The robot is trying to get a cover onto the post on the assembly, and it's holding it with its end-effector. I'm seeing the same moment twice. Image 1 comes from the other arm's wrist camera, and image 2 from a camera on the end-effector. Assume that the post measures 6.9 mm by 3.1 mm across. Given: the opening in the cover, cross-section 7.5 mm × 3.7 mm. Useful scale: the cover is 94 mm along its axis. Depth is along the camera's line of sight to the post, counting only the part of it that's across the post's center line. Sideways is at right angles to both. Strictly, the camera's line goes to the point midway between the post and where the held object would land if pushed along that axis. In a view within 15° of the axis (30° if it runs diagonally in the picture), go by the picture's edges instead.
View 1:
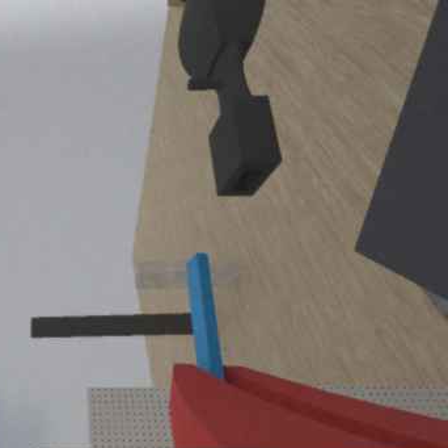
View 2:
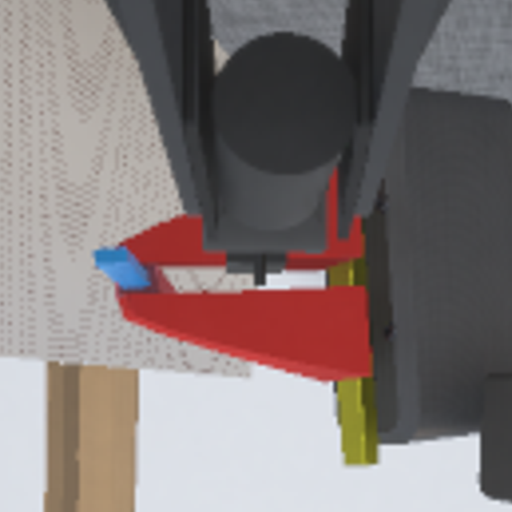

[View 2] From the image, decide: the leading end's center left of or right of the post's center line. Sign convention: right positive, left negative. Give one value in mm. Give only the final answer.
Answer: 31

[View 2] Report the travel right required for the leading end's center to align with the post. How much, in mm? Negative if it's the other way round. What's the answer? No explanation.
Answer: -31

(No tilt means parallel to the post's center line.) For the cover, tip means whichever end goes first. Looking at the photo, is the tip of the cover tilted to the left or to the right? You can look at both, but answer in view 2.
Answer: To the left.

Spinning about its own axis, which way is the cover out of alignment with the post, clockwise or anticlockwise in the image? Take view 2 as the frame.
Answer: It's out clockwise.

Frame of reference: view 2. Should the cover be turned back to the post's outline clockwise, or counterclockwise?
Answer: counterclockwise

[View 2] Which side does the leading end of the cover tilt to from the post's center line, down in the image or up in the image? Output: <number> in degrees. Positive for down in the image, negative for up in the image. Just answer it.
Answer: -1

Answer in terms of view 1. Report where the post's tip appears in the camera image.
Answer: (196, 259)

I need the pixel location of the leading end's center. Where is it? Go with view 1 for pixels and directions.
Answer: (247, 180)

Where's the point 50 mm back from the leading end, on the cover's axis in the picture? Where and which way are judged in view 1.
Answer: (216, 9)

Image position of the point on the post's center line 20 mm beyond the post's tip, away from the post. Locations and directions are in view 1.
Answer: (189, 199)

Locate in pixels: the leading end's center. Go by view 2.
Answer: (254, 254)

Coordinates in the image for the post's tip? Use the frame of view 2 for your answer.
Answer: (110, 255)

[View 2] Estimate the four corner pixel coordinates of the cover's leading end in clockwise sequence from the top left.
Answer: (225, 233), (282, 233), (282, 274), (226, 274)

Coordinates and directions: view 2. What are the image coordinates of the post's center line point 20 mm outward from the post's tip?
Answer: (91, 236)

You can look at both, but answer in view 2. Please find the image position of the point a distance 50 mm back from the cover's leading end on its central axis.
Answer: (265, 201)

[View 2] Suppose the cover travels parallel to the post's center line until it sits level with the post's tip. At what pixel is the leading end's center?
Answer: (254, 255)

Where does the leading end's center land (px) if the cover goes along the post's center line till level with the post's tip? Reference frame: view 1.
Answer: (249, 188)

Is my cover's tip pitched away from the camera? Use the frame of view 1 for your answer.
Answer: Yes.

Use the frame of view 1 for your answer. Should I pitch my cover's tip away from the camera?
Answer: No.
